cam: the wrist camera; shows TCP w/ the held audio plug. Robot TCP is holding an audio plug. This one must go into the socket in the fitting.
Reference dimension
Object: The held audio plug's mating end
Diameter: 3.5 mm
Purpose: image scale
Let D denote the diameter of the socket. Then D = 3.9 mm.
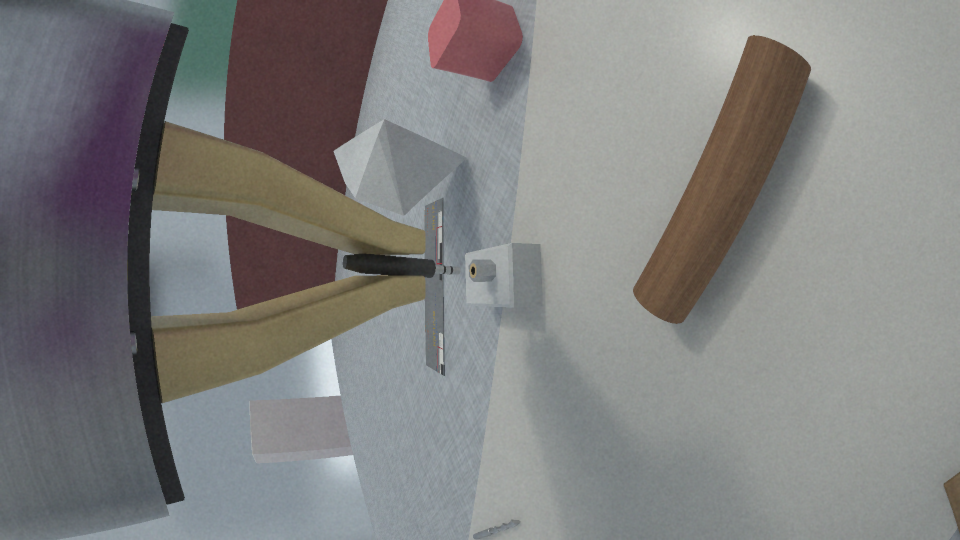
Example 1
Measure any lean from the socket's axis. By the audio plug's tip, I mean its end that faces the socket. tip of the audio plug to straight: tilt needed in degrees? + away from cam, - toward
-10.1°
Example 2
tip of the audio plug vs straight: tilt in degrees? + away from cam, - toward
+10.1°
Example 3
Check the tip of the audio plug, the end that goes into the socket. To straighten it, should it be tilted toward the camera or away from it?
Toward the camera
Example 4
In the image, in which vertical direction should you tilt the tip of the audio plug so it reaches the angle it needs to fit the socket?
Up
